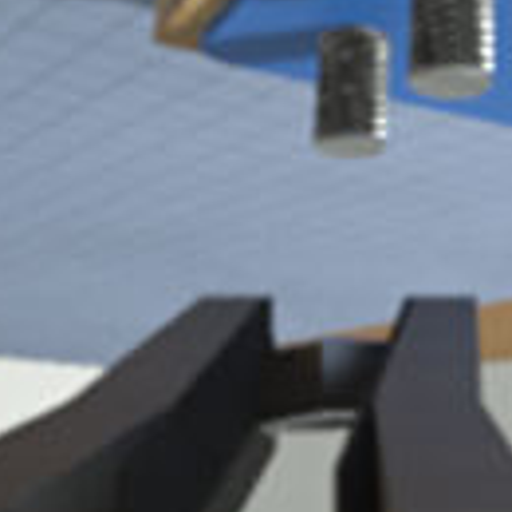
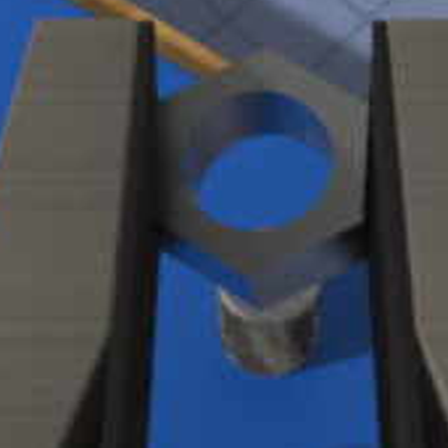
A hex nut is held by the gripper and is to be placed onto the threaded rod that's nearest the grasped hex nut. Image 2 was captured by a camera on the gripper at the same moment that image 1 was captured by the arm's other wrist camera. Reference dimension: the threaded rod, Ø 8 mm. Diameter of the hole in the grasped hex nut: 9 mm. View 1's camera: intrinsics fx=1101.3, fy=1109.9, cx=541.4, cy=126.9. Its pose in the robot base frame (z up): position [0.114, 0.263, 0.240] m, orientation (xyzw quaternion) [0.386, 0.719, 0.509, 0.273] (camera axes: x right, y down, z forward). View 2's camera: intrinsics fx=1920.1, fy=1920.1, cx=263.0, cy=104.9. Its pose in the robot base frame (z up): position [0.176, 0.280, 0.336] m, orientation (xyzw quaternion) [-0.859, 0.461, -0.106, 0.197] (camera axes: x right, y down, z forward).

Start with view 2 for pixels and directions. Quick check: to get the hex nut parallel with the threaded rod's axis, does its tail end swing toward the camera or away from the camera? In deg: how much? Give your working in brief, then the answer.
If it were straight, the hex nut would be seen about 23° from end-on
It's seen about 22° from end-on
Its tail end leans 23 - 22 = 1° toward the camera, so its leading end points away from the camera
Answer: Away, 1 degree
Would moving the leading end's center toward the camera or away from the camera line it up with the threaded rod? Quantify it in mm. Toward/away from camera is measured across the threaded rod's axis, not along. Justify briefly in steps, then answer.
View 2: leading end at (269, 200), threaded rod at (269, 274)
View 1: leading end at (330, 352), threaded rod at (348, 149)
Let g be the gap along the axis, d the offset away from view 2's camera, and s the offset to the right in view 2
s ≈ 0.0 mm
In view 2 it looks 4.6 mm out along the axis: 0.36 g + 0.93 d = 4.6
In view 1 it looks 19.7 mm out along the axis: 0.95 g + 0.3 d + 0.05 s = 19.7
Solving: g = 21.8 mm, d = -3.5 mm
Answer: Away, 3.5 mm
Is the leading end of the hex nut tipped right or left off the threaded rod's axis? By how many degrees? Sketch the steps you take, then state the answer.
Leading end at (269, 200)
10 mm back along its center line: (251, 138)
If it were straight, that would be at (270, 133)
The difference has a component of 18.8 px left
At about 17.26 px/mm, that's 18.8 / 17.26 = 1.1 mm
Its tail end leans asin(1.1 / 10) = 6° that way, so its leading end points right
Answer: Right, 6 degrees
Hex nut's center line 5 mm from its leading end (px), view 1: (332, 404)
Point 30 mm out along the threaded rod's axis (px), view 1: (330, 442)
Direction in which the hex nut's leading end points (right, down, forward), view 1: [-0.11, -0.93, 0.36]
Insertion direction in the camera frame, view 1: [0.00, -0.94, 0.33]
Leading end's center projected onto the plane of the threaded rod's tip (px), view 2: (268, 317)
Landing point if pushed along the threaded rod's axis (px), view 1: (343, 138)
